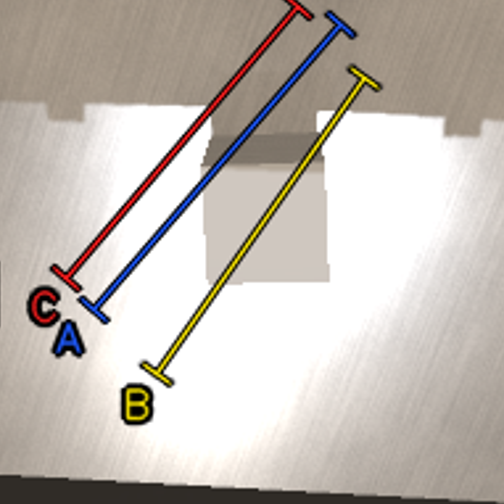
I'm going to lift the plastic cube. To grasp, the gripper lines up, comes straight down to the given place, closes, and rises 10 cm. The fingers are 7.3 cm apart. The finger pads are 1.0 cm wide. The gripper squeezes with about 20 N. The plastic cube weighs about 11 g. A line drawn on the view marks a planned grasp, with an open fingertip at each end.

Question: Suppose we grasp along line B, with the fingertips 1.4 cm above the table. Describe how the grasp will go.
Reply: It's held firmly, and lifts cleanly.
